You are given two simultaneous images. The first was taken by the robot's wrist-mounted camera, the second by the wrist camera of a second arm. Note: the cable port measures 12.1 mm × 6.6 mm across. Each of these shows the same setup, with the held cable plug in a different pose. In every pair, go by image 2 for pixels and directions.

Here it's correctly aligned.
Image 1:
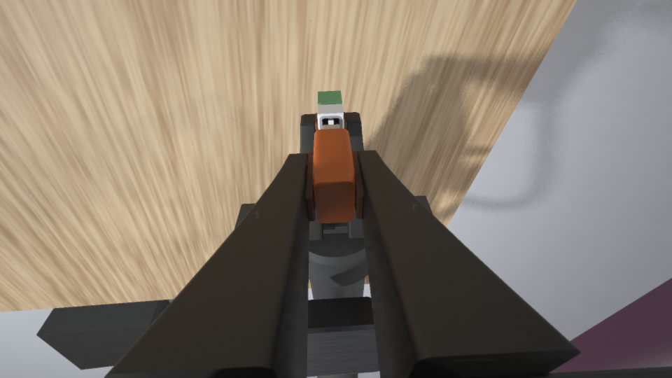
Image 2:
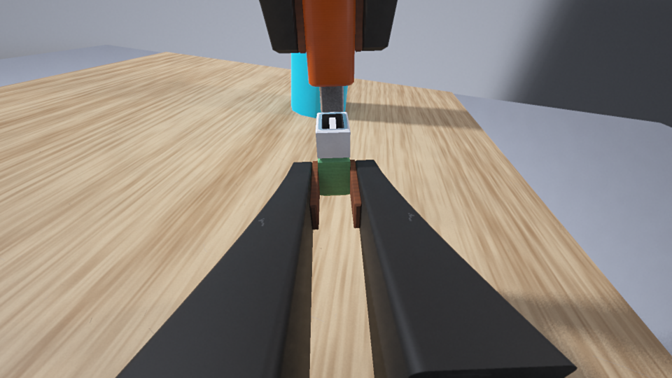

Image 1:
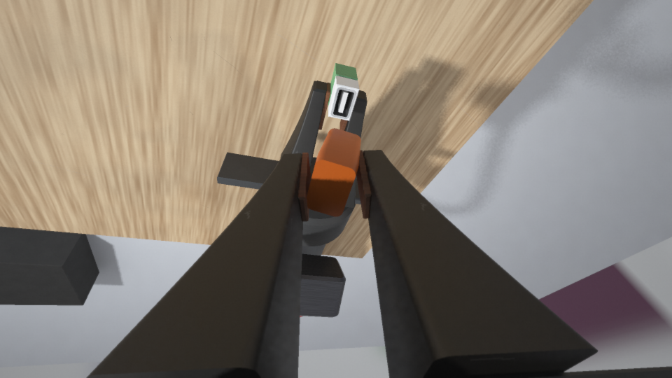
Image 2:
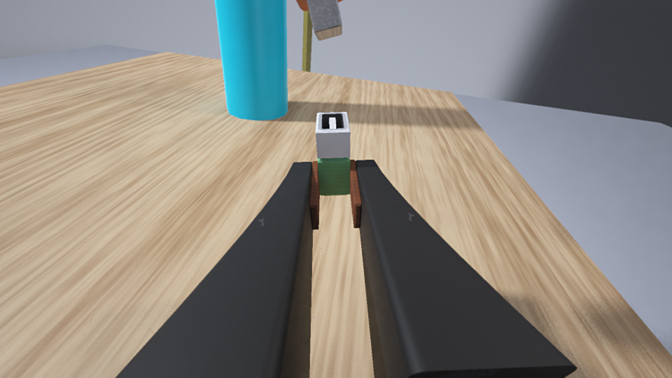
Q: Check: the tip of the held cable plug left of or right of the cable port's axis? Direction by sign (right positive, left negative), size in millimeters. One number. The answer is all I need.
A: -0.1
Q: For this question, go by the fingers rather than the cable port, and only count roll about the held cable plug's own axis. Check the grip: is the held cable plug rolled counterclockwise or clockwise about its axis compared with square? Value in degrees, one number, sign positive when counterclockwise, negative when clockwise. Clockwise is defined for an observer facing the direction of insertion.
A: -18
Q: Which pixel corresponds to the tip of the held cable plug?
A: (329, 34)

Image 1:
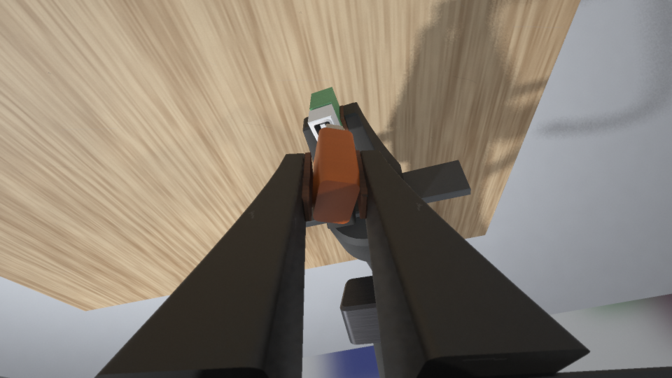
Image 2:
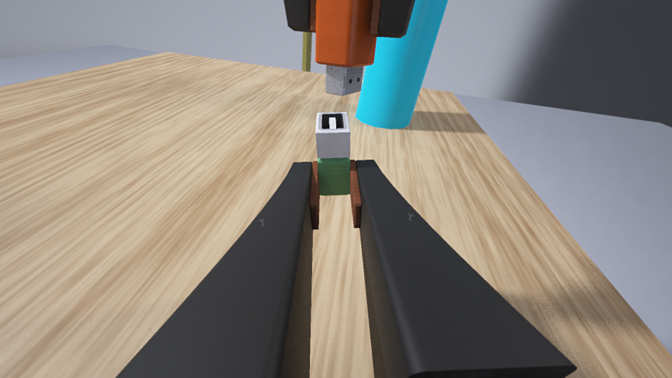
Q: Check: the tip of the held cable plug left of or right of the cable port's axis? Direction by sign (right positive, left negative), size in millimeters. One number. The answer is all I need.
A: 3.5
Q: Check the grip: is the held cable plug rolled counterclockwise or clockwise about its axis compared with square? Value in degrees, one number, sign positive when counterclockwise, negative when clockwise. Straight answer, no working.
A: -13
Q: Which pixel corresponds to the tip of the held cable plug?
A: (343, 92)

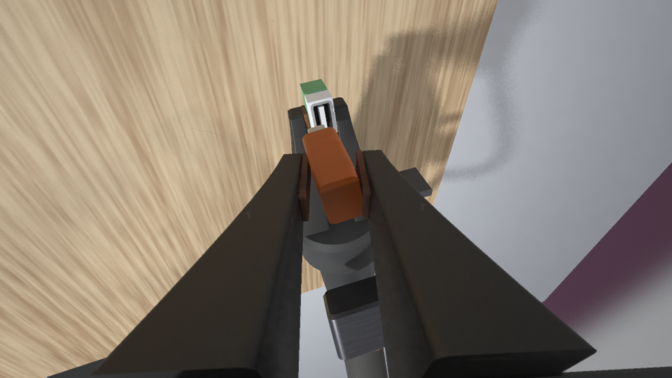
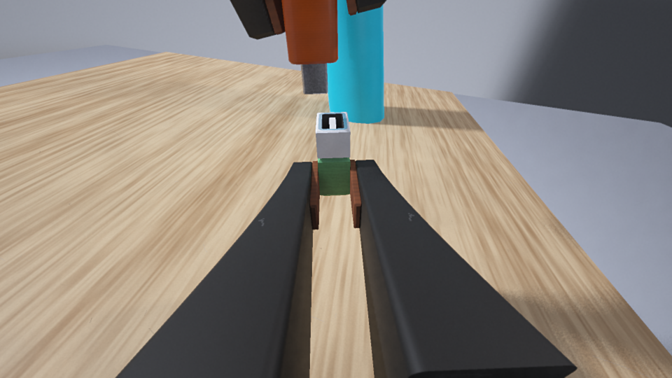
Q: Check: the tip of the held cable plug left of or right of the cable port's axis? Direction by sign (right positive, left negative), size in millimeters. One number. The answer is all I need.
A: -4.5
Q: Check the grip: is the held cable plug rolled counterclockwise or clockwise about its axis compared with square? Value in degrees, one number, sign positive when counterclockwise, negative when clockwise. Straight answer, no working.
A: 10
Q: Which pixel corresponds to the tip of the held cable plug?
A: (315, 88)

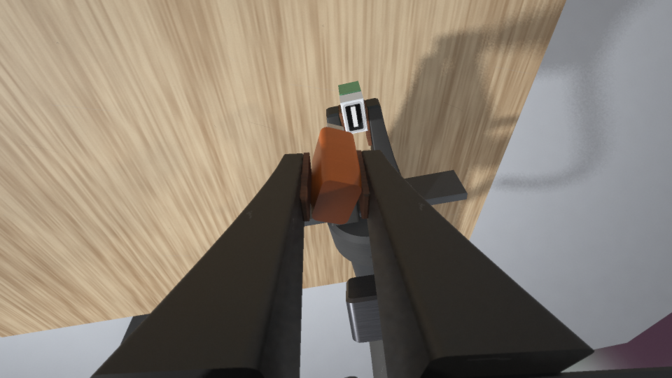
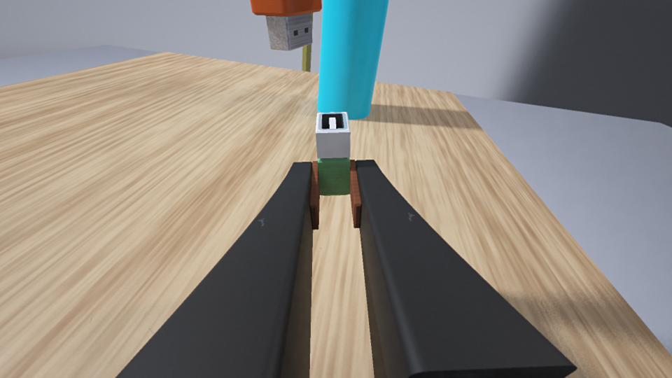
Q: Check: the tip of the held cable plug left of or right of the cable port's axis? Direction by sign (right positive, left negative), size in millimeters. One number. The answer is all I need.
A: -10.0
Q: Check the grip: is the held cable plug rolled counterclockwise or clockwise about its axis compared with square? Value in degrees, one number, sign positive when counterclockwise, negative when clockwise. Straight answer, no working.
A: -18
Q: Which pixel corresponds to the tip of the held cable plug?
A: (292, 46)
